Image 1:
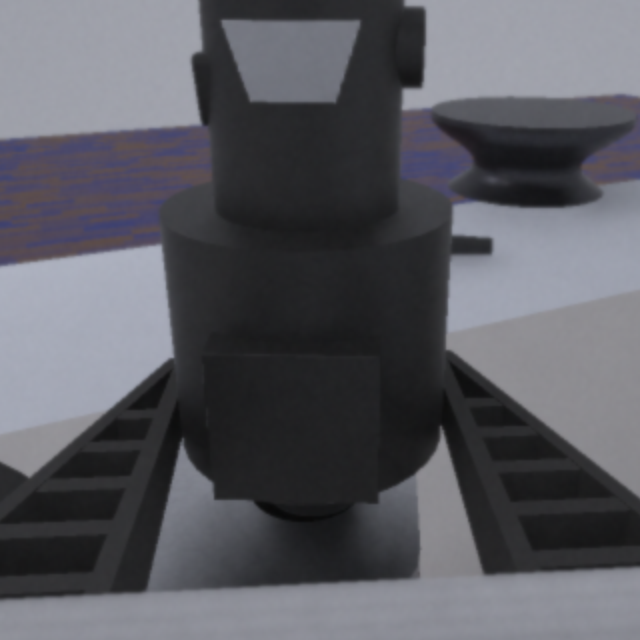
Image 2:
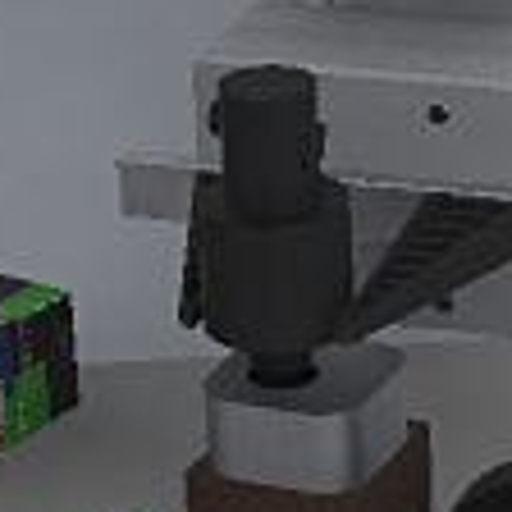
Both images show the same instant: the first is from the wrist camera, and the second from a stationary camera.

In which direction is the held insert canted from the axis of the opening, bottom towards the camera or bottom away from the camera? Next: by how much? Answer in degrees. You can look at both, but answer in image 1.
0 deg
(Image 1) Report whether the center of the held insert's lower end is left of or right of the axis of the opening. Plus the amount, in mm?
1 mm right
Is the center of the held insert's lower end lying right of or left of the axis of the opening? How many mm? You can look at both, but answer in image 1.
1 mm right
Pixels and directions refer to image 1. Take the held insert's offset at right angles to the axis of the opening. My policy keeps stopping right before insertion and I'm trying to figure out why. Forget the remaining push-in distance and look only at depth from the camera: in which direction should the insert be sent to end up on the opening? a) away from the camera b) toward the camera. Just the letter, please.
a
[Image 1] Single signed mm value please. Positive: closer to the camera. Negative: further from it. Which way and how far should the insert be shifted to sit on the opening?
-2
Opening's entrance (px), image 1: (306, 484)
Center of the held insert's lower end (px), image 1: (314, 483)
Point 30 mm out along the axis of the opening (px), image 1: (299, 268)
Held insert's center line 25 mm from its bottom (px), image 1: (310, 302)
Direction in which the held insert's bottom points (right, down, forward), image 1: [0.00, 0.92, 0.39]
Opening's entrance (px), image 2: (283, 373)
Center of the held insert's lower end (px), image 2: (281, 361)
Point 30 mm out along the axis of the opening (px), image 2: (276, 239)
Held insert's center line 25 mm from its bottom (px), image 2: (275, 250)
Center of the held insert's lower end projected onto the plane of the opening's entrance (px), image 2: (281, 368)
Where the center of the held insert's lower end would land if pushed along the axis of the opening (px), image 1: (315, 494)
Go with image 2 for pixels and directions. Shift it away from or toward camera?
Toward
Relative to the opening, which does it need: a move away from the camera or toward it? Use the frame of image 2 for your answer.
toward
